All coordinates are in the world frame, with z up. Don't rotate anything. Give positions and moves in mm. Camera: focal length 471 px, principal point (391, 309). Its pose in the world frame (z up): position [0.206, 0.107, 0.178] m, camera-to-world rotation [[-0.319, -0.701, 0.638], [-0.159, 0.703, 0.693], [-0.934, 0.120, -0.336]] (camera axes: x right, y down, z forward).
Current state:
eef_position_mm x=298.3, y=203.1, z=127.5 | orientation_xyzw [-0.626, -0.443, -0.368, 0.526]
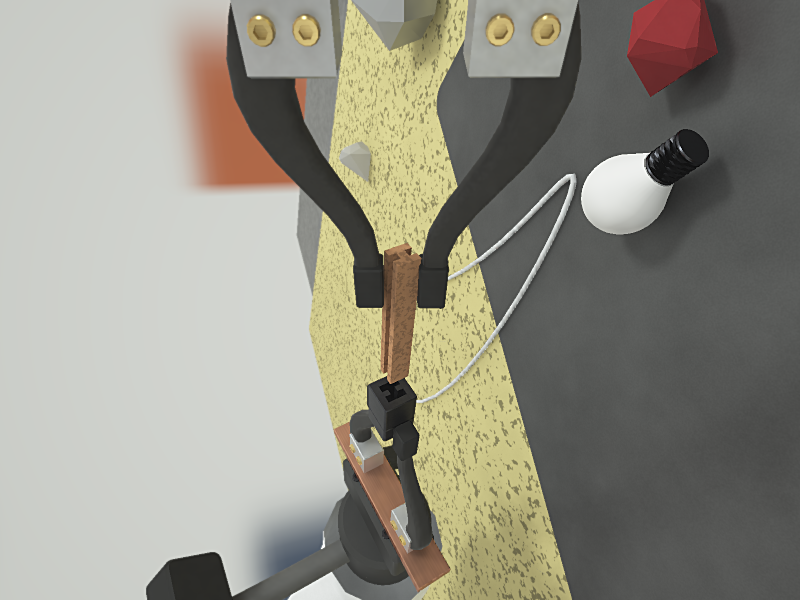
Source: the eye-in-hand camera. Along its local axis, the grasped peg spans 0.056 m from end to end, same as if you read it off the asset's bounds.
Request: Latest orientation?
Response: [-0.626, -0.443, -0.368, 0.526]
